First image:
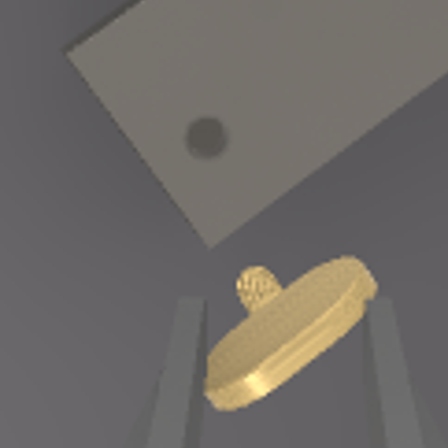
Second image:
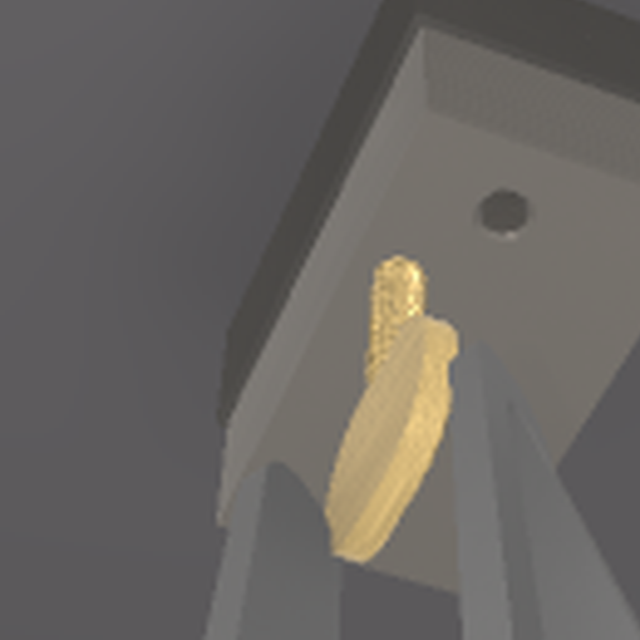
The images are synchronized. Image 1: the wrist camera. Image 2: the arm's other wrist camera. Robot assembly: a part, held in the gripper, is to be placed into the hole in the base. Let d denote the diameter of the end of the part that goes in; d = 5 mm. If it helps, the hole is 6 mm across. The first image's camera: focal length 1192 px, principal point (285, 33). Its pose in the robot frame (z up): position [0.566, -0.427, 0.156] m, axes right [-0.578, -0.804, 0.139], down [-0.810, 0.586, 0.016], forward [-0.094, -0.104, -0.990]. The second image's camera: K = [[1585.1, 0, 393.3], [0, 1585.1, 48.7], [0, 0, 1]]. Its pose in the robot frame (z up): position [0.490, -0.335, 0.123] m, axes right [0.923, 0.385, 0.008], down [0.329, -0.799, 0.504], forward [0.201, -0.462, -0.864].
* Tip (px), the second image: (399, 277)
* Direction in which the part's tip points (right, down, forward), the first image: [-0.19, -0.03, 0.98]
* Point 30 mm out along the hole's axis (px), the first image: (226, 162)
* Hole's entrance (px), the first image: (207, 138)
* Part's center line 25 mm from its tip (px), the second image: (387, 474)
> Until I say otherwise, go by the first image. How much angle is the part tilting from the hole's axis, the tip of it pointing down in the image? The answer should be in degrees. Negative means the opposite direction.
-0.9
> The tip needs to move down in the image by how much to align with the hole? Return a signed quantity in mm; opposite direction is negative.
-16
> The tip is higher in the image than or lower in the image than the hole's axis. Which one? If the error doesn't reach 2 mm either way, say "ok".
Lower
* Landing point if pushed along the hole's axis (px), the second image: (397, 128)
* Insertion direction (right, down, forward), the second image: [-0.01, -0.50, 0.86]
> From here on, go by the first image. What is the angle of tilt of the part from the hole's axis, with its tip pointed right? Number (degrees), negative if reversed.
-2.9
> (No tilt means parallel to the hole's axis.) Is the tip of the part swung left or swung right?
It's swung left.
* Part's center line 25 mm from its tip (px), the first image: (293, 340)
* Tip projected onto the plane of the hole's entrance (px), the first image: (235, 246)
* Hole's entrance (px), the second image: (504, 215)
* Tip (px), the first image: (255, 285)
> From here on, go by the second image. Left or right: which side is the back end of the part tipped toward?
Left
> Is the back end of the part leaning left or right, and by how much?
Left, 3.0°
